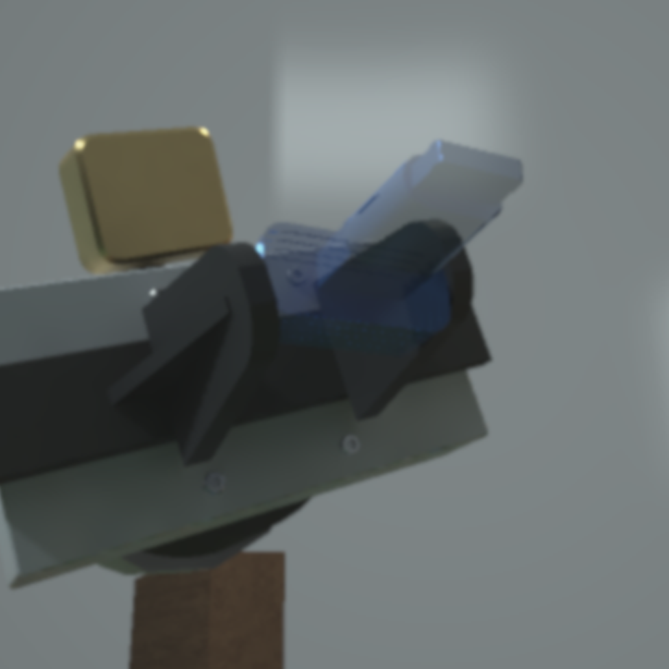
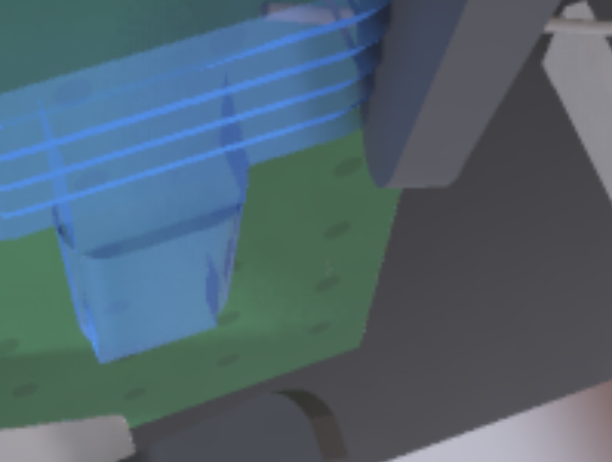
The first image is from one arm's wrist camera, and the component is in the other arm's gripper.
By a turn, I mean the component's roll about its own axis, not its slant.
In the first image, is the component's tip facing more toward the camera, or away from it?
toward

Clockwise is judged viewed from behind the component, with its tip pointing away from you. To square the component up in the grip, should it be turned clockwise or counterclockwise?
clockwise

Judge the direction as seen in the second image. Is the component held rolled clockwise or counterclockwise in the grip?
counterclockwise

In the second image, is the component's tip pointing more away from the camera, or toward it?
away
